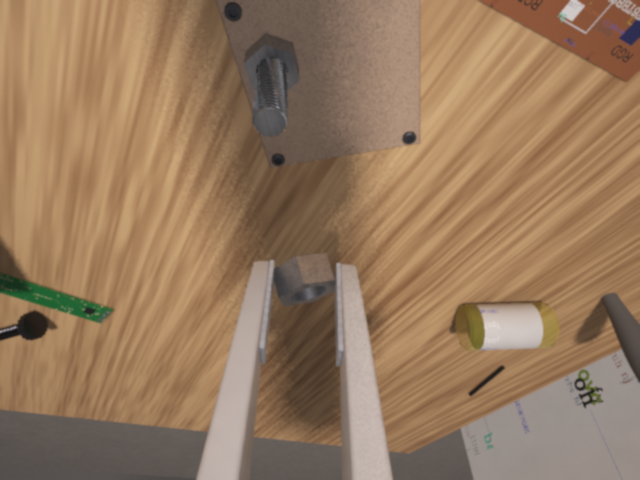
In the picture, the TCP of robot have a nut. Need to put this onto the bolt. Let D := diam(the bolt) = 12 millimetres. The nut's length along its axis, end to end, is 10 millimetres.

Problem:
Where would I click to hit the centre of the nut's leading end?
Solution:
(301, 266)
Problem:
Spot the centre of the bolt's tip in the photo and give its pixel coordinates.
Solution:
(269, 123)
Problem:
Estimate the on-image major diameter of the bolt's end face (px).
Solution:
35 px
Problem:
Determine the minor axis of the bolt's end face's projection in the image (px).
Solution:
29 px
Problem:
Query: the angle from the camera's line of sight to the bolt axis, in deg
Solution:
33.8°
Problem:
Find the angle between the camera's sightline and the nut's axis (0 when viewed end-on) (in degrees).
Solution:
69.3°
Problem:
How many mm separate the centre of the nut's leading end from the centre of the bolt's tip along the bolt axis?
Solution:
33.0 mm
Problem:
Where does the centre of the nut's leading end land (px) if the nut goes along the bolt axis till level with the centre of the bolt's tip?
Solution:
(299, 200)
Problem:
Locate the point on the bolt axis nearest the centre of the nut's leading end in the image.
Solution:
(266, 189)
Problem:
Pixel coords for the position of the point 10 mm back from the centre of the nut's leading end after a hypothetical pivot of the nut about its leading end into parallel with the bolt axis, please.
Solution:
(301, 290)
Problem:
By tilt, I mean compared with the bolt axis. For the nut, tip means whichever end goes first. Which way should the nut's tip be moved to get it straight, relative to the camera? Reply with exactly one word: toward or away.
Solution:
away
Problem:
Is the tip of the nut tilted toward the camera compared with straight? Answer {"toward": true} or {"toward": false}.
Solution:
{"toward": true}
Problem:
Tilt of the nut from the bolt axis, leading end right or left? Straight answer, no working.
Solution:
Left
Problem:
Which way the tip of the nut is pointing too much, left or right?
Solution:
It points too much to the left.
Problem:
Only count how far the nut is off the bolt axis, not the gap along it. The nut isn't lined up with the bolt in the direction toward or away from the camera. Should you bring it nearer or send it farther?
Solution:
Nearer
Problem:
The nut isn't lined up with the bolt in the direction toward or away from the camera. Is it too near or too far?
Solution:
Too far
